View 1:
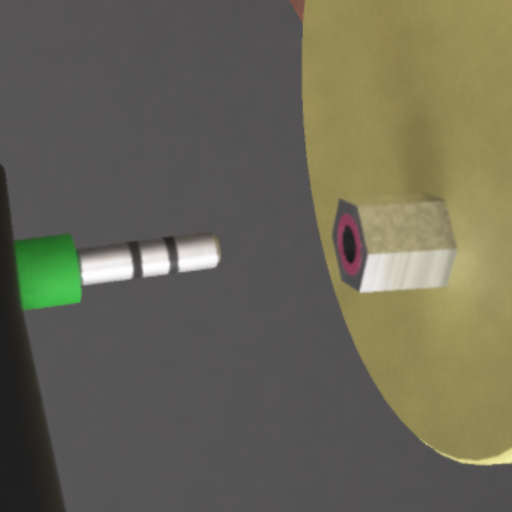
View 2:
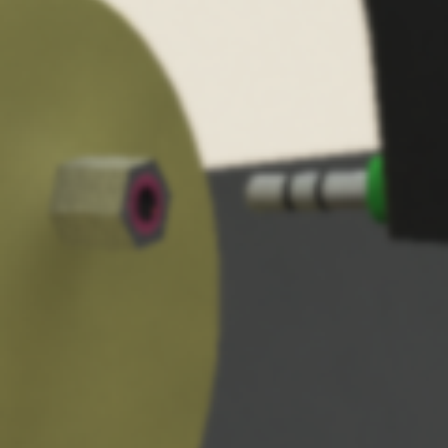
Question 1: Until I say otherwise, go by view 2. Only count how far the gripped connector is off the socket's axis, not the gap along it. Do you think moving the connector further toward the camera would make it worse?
Yes

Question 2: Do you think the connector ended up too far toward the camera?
Yes

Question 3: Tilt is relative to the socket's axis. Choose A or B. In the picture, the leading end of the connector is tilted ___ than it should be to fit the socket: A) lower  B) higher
A

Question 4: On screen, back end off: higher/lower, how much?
Higher, 3°

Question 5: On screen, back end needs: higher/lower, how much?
Lower, 3°

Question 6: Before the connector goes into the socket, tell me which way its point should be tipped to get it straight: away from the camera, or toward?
Away

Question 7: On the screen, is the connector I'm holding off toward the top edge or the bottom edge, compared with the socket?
top
